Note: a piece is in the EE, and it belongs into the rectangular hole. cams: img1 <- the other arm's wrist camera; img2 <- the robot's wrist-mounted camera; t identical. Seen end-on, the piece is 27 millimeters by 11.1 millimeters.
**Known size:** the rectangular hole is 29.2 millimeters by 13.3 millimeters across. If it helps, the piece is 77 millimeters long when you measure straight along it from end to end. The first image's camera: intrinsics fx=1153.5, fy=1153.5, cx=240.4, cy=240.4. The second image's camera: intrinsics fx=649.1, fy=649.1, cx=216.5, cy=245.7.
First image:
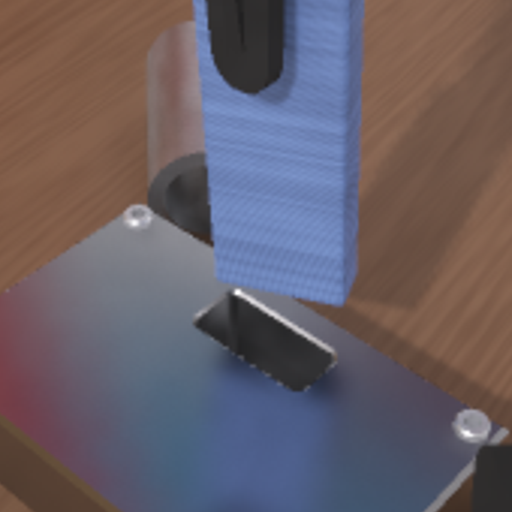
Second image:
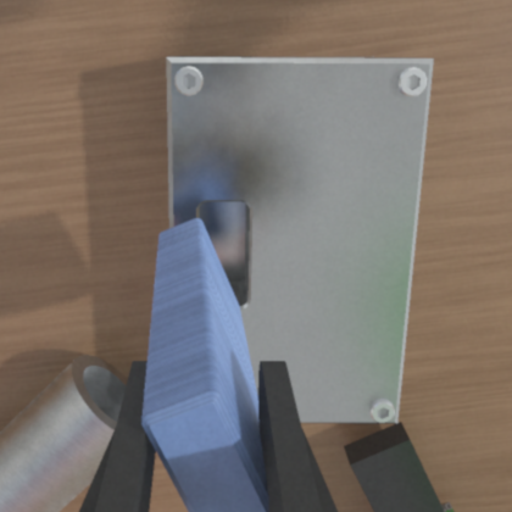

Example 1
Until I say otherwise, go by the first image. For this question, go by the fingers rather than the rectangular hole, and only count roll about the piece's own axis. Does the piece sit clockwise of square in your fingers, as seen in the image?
No

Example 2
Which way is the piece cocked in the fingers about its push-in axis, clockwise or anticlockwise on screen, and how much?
anticlockwise, 22°

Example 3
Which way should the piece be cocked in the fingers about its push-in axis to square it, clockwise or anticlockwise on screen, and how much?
clockwise, 22°

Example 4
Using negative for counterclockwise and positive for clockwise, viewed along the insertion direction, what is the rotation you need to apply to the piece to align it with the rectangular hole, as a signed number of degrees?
+22°

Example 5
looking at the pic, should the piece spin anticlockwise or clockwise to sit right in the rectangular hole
clockwise

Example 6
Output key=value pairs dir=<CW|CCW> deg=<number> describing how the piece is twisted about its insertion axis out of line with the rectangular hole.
dir=CCW deg=22

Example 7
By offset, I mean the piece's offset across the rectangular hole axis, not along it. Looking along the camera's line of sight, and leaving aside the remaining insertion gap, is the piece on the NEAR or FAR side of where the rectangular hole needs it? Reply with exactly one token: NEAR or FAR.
FAR

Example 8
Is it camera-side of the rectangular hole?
No.

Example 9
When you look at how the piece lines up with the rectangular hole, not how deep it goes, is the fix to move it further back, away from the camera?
No

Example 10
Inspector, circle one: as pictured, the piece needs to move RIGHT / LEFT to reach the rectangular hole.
Left

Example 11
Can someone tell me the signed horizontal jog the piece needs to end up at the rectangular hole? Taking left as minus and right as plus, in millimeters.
-3.9 mm

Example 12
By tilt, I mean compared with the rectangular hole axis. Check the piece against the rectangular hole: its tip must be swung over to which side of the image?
Left
